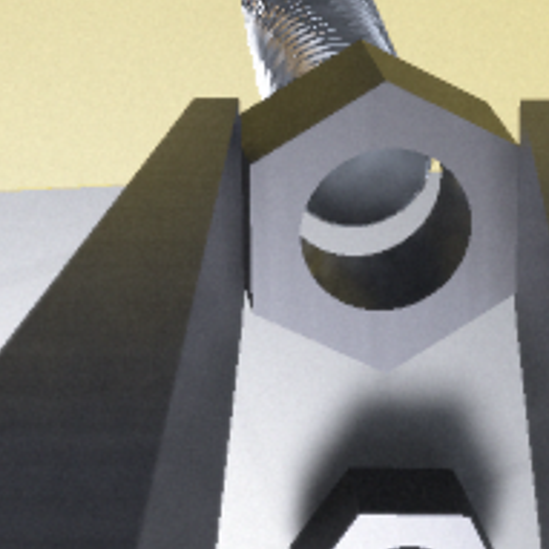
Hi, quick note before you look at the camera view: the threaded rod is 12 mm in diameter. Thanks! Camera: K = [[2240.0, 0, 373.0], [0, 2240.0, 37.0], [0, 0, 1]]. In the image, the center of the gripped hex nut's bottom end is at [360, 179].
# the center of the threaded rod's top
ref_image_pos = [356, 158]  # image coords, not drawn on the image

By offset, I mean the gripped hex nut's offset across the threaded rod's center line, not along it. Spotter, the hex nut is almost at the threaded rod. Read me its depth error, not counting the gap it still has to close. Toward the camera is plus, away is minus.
-1 mm

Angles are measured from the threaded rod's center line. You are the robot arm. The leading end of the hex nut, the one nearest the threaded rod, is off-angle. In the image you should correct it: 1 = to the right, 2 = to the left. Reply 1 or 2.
1

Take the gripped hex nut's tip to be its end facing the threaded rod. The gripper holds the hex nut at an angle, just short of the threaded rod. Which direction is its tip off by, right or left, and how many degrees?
Left, 4 degrees

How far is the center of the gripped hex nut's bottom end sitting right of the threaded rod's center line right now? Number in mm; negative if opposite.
0
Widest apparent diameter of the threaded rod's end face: 152 px
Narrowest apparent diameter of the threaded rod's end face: 140 px
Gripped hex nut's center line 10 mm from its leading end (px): [386, 229]
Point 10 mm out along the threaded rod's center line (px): [373, 208]
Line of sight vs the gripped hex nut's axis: 23 degrees
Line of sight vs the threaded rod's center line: 22 degrees
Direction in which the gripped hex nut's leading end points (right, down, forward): [-0.19, -0.29, 0.94]
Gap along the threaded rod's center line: 2 mm
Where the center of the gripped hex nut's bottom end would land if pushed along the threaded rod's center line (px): [356, 168]
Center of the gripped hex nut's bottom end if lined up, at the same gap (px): [360, 169]
